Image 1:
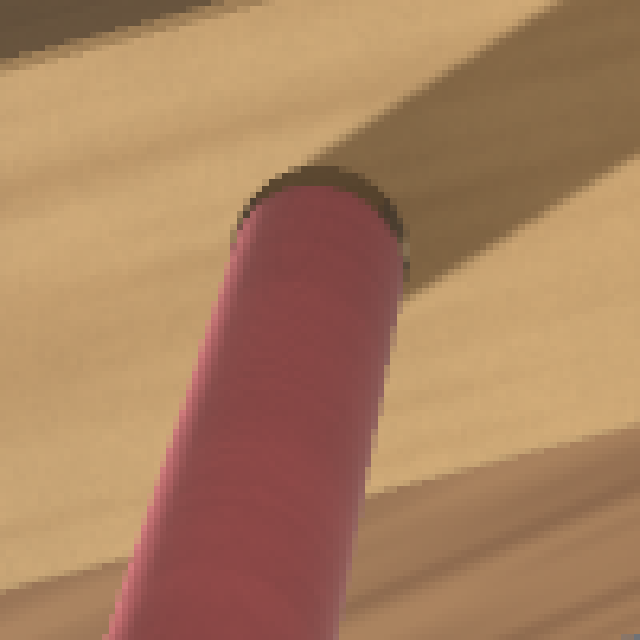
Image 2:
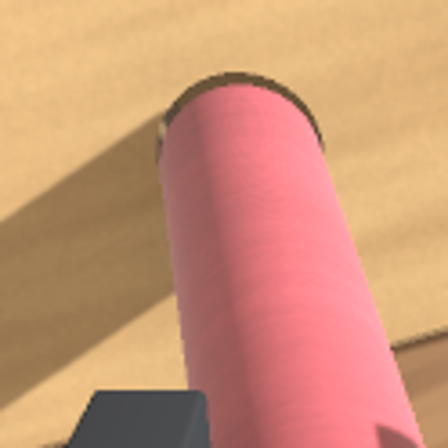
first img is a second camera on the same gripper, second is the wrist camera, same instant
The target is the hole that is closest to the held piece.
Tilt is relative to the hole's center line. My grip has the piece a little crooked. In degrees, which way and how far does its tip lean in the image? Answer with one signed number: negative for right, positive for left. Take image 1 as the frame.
-6°

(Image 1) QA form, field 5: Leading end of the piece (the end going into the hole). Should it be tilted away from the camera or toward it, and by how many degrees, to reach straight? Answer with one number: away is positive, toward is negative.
2°

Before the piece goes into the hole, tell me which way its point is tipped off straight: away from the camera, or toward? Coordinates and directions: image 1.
Toward

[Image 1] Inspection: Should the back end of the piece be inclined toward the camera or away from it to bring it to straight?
The back end should be inclined 2° toward the camera.
